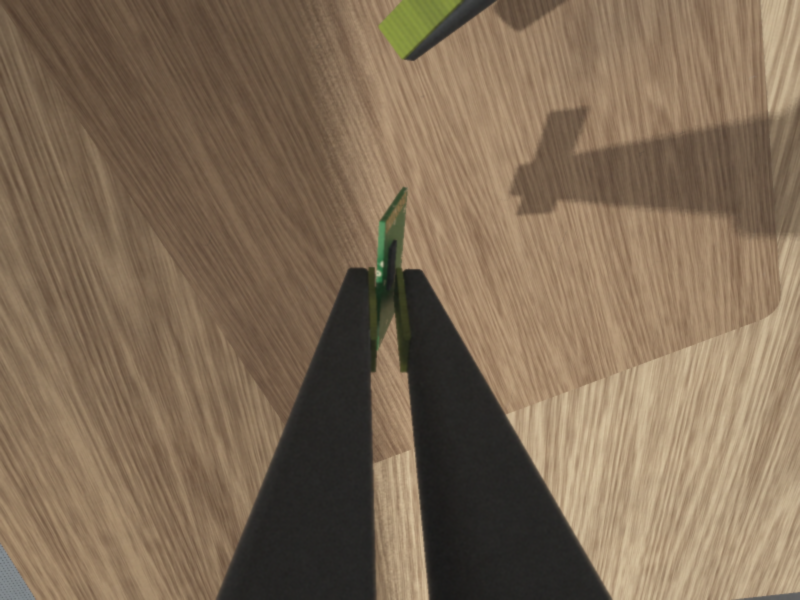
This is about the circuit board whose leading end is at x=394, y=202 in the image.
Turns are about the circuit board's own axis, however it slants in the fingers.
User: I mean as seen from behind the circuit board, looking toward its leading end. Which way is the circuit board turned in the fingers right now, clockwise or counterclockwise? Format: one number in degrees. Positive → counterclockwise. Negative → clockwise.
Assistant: 17
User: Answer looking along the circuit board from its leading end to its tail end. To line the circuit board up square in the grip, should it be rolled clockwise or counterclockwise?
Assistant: counterclockwise
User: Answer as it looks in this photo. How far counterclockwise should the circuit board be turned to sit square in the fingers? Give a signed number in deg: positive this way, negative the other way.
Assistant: 17
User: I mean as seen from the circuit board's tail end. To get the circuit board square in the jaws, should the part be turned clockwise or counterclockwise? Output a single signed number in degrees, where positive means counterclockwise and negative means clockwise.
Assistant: -17
